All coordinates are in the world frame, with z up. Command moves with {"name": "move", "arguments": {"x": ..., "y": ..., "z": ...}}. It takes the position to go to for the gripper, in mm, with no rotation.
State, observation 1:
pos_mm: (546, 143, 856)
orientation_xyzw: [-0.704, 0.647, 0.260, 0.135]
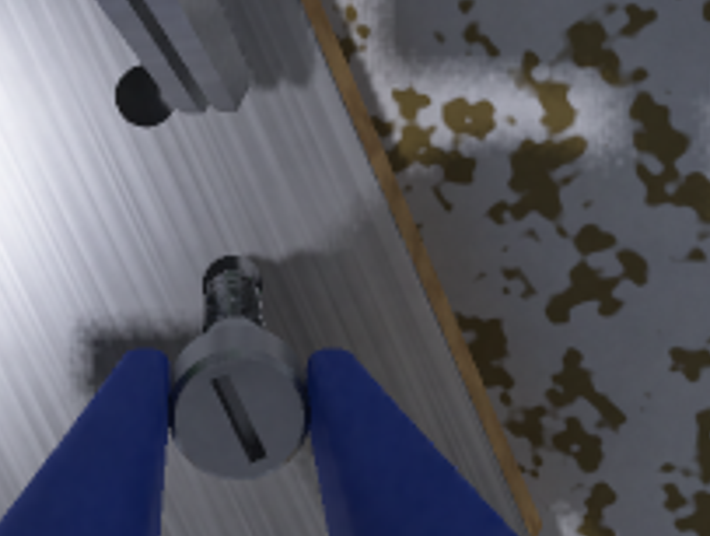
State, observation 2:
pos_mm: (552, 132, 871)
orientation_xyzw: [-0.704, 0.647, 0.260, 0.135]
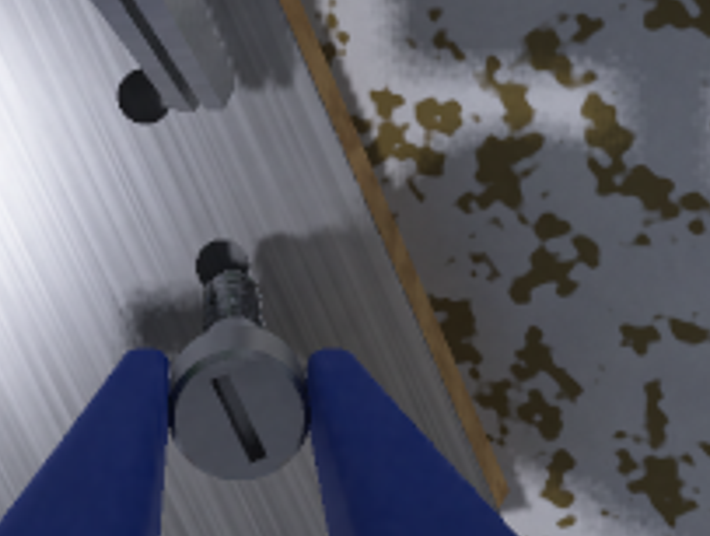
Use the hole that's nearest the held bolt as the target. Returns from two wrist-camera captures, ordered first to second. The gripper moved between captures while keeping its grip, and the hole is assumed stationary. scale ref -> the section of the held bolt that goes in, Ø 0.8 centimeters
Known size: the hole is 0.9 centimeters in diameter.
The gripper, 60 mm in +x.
{"name": "move", "arguments": {"x": 612, "y": 132, "z": 871}}
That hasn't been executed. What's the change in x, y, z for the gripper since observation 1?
(6, -11, 15)
